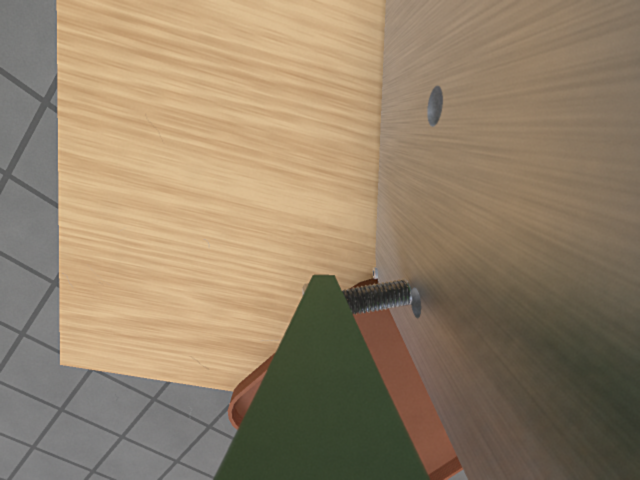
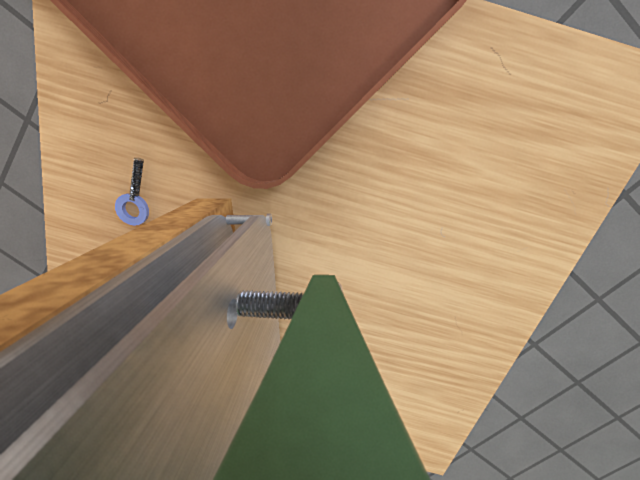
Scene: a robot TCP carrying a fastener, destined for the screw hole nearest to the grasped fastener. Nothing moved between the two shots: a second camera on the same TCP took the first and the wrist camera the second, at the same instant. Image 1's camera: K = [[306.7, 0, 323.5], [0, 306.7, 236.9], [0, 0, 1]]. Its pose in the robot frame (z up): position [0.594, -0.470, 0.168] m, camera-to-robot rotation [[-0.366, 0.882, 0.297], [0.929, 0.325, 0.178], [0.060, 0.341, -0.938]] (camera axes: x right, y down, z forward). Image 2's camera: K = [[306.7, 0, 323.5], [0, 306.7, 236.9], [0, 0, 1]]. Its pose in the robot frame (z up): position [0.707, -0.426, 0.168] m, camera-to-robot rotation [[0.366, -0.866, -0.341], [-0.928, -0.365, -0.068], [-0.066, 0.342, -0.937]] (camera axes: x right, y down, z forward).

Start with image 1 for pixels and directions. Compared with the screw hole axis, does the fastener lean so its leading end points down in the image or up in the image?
Up
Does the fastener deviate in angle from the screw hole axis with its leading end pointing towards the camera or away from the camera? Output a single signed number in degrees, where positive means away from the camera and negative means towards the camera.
5
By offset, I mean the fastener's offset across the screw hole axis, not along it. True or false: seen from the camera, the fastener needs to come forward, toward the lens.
True
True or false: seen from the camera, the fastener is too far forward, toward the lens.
False
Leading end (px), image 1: (406, 291)
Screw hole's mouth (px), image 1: (415, 302)
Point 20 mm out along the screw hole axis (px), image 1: (358, 305)
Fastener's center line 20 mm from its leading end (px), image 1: (354, 301)
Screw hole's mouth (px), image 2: (232, 313)
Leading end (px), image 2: (241, 303)
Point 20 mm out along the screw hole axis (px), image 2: (288, 314)
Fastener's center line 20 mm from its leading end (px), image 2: (292, 305)
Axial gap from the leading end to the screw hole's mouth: 0.1 cm
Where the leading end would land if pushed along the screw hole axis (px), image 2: (239, 303)
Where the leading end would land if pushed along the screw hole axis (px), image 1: (409, 291)
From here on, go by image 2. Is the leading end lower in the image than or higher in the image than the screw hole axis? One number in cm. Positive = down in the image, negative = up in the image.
-0.4
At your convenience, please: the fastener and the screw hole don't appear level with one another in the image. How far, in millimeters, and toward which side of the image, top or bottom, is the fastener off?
Toward the top, 4 mm
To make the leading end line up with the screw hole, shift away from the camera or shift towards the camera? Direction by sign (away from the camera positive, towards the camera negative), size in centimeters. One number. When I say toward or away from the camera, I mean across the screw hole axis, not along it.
-0.6
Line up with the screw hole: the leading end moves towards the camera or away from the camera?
Towards
